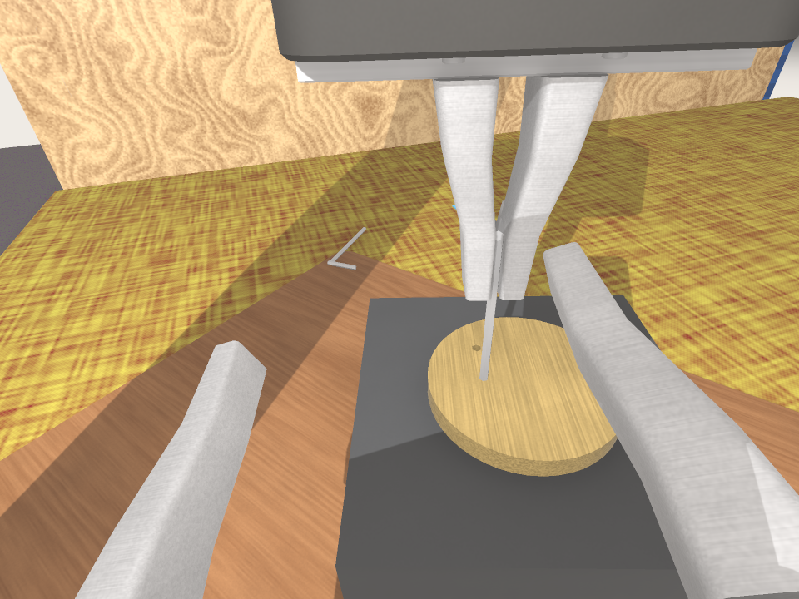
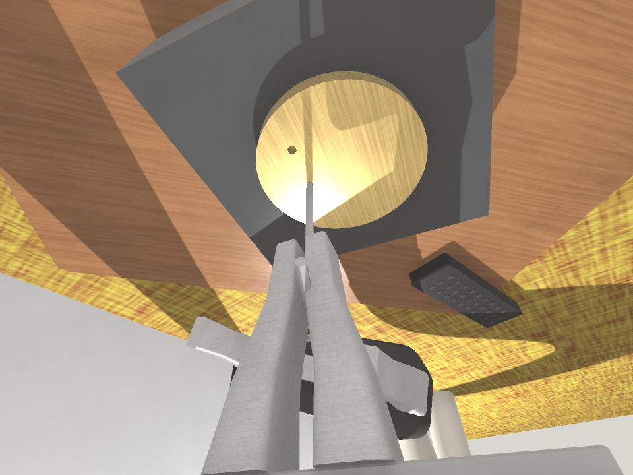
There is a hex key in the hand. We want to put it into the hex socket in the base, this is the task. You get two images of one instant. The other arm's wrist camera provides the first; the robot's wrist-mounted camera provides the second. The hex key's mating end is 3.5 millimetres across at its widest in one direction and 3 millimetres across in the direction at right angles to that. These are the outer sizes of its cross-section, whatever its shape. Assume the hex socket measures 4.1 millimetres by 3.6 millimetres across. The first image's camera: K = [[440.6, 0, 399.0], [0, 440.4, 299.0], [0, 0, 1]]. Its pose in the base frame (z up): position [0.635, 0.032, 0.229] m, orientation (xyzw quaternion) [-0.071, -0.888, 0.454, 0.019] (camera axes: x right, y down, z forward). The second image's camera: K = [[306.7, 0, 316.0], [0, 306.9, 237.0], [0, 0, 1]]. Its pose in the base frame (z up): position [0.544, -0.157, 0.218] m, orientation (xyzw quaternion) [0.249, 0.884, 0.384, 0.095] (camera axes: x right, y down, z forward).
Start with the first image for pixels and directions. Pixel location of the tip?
(483, 378)
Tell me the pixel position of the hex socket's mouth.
(476, 348)
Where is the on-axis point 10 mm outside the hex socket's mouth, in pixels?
(478, 329)
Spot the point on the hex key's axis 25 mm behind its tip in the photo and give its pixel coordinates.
(488, 329)
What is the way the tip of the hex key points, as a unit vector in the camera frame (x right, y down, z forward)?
[0.04, 0.81, 0.59]
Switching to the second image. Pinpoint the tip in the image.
(309, 184)
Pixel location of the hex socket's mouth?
(292, 150)
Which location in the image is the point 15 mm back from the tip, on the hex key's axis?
(309, 205)
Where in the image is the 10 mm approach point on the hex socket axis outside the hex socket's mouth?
(291, 163)
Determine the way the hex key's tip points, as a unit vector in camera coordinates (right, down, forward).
[-0.02, -0.73, 0.68]
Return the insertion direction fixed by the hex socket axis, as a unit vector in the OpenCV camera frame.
[-0.02, -0.73, 0.69]
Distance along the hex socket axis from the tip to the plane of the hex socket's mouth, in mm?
1 mm
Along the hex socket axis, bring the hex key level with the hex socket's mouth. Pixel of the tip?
(309, 182)
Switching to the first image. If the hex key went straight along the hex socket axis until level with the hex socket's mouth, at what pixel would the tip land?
(483, 379)
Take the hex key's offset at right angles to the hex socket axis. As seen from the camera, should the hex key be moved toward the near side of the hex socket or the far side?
far
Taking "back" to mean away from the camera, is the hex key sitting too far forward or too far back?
too far forward
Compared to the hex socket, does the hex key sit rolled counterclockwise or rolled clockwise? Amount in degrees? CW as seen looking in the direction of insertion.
Can't tell exactly from this view: probably between 28.0 degrees clockwise and 4.0 degrees counterclockwise. I'd look again from closer, or from another side.
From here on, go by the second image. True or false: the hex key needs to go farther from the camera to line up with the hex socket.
False
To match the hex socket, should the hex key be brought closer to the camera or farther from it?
Closer
